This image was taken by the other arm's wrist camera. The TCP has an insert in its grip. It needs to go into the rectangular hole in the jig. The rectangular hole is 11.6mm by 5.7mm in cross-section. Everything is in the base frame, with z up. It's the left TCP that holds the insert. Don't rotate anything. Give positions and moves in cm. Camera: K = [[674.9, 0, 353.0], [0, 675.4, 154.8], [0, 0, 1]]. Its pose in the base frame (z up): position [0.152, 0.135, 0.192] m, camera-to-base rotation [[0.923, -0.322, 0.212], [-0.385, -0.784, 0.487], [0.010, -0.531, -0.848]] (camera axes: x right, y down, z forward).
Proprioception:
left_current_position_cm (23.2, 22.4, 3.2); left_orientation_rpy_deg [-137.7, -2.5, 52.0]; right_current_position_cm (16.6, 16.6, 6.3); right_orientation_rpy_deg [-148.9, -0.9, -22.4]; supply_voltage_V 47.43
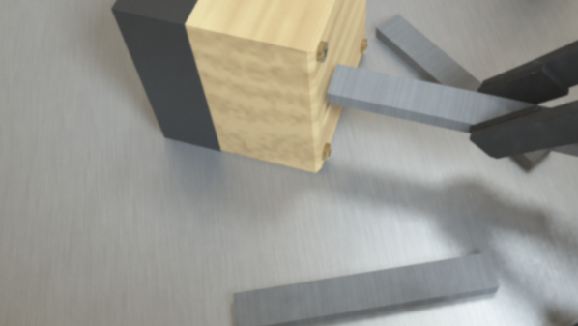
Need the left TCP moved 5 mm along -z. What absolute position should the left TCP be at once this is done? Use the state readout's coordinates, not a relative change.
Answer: (23.2, 22.4, 2.7)
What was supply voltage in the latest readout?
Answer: 47.43 V
